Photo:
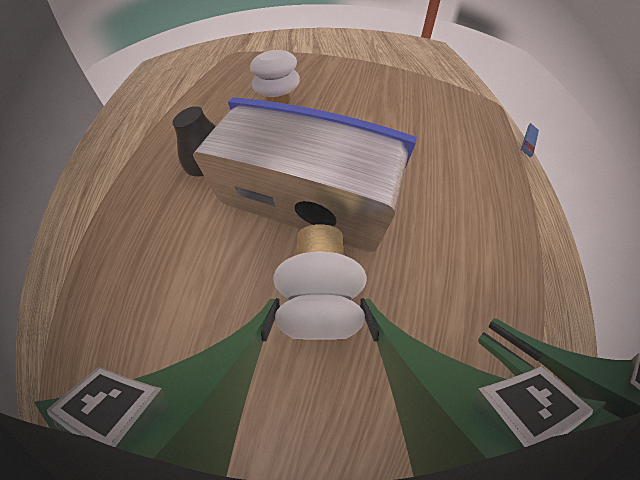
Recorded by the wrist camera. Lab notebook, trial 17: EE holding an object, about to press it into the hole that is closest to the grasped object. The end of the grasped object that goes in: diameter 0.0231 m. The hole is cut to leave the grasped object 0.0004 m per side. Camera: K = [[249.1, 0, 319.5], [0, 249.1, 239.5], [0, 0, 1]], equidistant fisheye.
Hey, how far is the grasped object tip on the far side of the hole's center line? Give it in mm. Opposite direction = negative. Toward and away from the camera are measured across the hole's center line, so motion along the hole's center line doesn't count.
-1
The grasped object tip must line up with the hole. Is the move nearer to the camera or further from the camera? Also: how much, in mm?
1 mm further
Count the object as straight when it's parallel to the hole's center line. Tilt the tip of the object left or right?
Right
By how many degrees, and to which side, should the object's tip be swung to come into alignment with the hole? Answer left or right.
20 degrees, right
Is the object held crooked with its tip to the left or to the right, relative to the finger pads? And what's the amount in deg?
0°
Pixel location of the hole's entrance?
[315, 215]
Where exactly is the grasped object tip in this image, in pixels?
[320, 234]
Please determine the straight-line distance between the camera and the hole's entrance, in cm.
13.2 cm
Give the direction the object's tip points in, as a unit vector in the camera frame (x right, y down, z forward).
[0.00, -0.92, 0.40]
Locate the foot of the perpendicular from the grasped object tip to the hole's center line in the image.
[308, 230]
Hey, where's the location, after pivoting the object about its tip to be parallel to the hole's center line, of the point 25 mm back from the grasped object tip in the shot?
[301, 279]
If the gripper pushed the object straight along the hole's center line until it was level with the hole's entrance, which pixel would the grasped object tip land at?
[326, 218]
